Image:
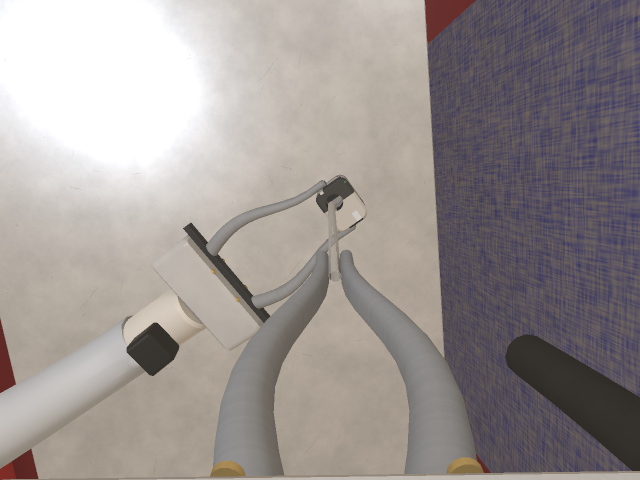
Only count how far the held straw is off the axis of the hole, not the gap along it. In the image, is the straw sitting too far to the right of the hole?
No
